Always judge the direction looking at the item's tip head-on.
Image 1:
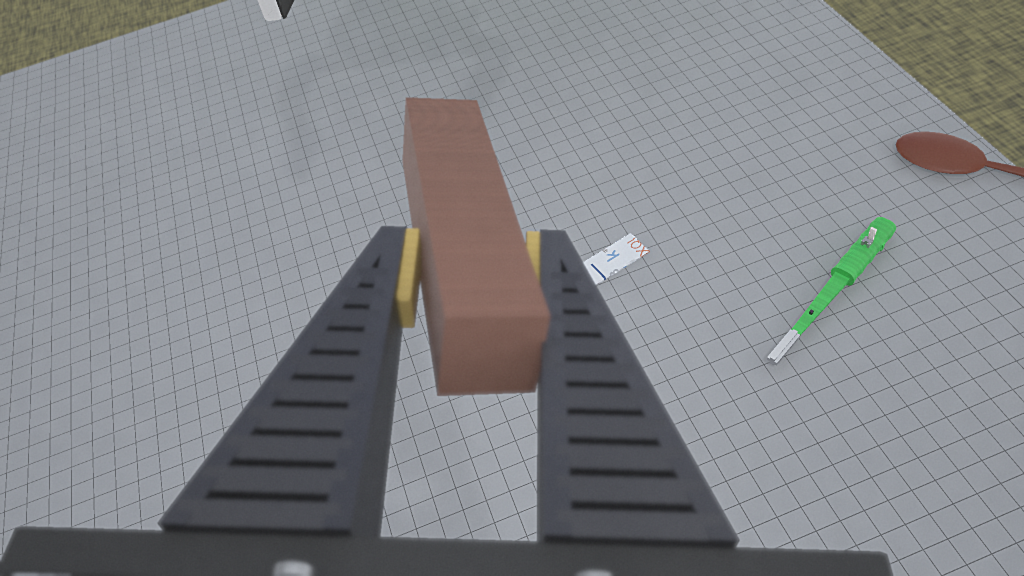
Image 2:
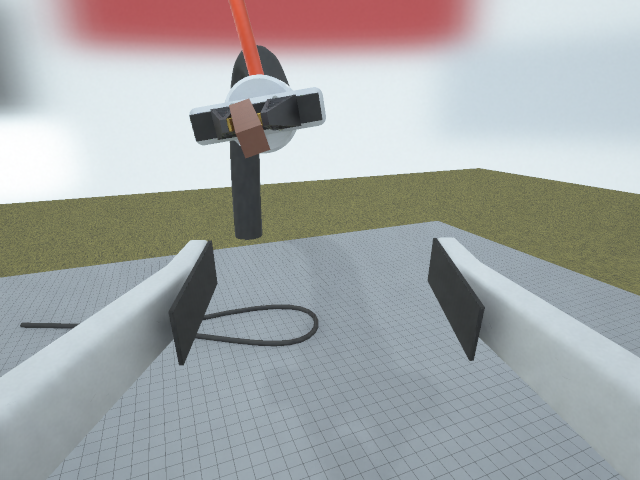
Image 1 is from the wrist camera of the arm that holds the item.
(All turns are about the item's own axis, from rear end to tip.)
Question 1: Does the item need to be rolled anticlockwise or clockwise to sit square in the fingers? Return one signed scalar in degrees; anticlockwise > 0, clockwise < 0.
-6
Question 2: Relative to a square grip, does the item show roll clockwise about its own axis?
no
